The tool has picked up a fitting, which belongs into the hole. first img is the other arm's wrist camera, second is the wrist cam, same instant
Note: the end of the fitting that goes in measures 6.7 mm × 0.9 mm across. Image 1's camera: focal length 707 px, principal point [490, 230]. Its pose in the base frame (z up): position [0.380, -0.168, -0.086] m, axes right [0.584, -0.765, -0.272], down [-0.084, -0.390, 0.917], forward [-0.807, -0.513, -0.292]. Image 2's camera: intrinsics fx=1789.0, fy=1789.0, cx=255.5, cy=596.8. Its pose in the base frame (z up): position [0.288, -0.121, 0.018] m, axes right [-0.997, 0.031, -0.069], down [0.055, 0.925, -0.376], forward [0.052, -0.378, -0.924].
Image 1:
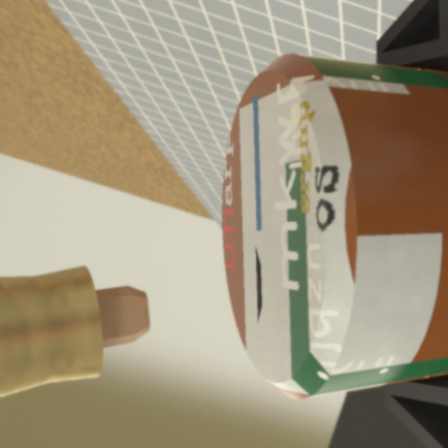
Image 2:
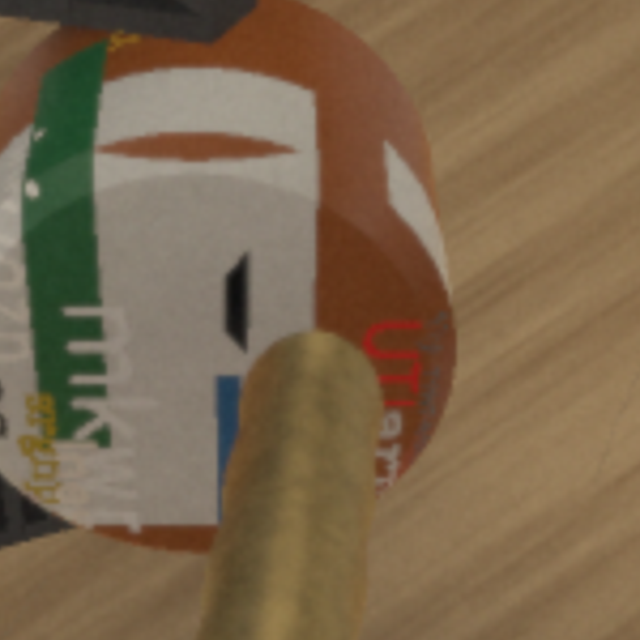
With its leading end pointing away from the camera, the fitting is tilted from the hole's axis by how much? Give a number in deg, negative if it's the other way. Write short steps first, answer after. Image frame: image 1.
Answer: If it were straight, the fitting would be seen about 80° from end-on
It's seen about 75° from end-on
Its rear end leans 80 - 75 = 5° towards the camera, so its leading end points away from the camera
Answer: 5

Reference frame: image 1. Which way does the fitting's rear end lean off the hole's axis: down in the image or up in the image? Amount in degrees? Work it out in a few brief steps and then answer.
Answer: Leading end at [148, 311]
10 mm back along its center line: [49, 327]
If it were straight, that would be at [47, 320]
The difference has a component of 7.5 px down in the image
At about 9.31 px/mm, that's 7.5 / 9.31 = 0.8 mm
Its rear end leans asin(0.8 / 10) = 5° that way, so its leading end points up in the image
Answer: 5° down

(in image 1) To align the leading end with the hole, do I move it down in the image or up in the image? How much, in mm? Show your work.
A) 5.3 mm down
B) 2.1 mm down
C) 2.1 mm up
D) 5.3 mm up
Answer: Leading end at [148, 311], hole at [259, 285]
Gap along the axis ≈ 11.1 mm
Pushed straight in, it lands at [244, 303]
Its miss has a component of 17.1 px down in the image
Scale that way ≈ 8.17 px/mm
Offset = 17.1 / 8.17 = 2.1 mm
Answer: C

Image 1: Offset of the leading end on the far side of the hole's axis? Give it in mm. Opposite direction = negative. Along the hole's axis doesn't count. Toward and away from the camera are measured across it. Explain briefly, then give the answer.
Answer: Image 1: leading end at [148, 311], hole at [259, 285]
Image 2: leading end at [317, 364], hole at [236, 304]
Let g be the gap along the axis, d the offset away from image 1's camera, and s the offset downward in image 1
s ≈ 2.1 mm
In image 1 it looks 12.4 mm out along the axis: 0.95 g + 0.3 d = 12.4
In image 2 it looks 5.7 mm across the axis (right is positive): 0.99 d - 0.11 s = 5.7
Solving: g = 11.2 mm, d = 6.0 mm
Answer: 6.0

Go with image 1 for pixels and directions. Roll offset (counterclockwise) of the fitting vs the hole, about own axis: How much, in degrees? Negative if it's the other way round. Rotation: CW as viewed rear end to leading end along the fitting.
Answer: -3

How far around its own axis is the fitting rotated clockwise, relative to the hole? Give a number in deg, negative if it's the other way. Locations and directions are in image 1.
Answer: 3

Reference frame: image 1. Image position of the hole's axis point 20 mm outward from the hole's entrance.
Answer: [64, 299]

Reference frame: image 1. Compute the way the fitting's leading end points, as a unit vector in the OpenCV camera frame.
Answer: [0.74, -0.10, 0.67]

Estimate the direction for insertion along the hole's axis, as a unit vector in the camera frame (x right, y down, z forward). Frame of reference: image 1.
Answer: [0.81, -0.03, 0.59]

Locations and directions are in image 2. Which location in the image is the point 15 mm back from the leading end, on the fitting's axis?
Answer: [299, 490]

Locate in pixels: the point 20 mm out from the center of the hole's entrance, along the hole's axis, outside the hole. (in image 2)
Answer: [233, 475]

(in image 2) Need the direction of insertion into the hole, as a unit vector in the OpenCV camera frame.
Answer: [0.00, -0.69, 0.73]

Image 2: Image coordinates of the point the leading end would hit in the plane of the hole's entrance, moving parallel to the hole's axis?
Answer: [314, 274]

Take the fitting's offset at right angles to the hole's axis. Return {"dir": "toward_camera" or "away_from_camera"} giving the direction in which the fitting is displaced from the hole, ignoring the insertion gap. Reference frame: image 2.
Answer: {"dir": "toward_camera"}

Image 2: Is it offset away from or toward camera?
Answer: Toward

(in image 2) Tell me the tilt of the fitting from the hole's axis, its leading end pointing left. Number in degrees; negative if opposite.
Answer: -6

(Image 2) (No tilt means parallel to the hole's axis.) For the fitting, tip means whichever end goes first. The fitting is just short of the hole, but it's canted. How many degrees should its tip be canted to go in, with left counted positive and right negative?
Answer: +6°

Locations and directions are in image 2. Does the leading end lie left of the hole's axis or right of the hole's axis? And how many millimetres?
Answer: 5.8 mm right

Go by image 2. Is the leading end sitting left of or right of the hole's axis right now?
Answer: right
